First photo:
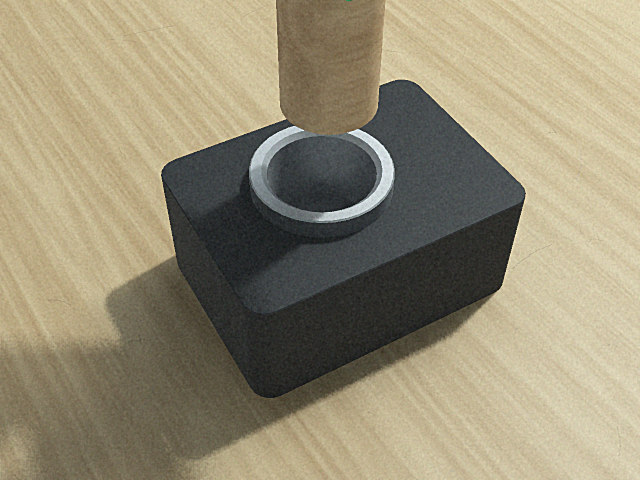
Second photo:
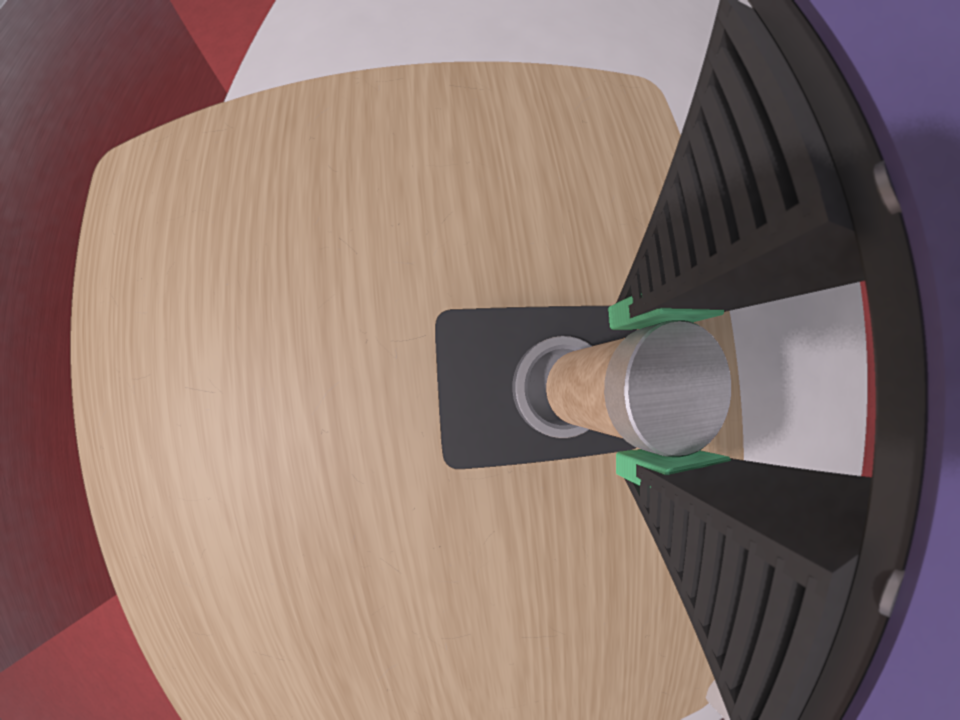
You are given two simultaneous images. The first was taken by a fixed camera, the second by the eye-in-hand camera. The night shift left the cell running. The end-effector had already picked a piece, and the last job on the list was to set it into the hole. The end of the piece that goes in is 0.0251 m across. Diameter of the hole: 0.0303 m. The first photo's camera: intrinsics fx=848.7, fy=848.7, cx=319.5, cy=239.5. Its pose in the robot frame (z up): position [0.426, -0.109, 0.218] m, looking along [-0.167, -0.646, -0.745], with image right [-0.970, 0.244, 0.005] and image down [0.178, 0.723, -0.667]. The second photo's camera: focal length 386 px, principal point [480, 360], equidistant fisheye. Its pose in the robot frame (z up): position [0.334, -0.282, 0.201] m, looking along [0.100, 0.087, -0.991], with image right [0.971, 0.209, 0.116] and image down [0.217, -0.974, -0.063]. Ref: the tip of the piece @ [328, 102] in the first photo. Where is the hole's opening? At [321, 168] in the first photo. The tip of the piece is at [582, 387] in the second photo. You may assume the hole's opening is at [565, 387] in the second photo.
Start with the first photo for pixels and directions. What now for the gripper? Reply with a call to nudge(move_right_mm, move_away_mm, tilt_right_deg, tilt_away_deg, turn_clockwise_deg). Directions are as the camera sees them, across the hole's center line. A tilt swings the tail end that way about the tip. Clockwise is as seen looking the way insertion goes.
nudge(-1.7, -1.0, 0, 0, 0)
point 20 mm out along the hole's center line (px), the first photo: [322, 111]
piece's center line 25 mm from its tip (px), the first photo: [330, 17]
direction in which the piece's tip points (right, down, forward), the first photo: [-0.01, 0.67, 0.74]
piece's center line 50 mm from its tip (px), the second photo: [666, 388]
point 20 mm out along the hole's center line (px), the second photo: [584, 387]
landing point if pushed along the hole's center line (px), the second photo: [561, 387]
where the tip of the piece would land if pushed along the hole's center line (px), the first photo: [327, 166]
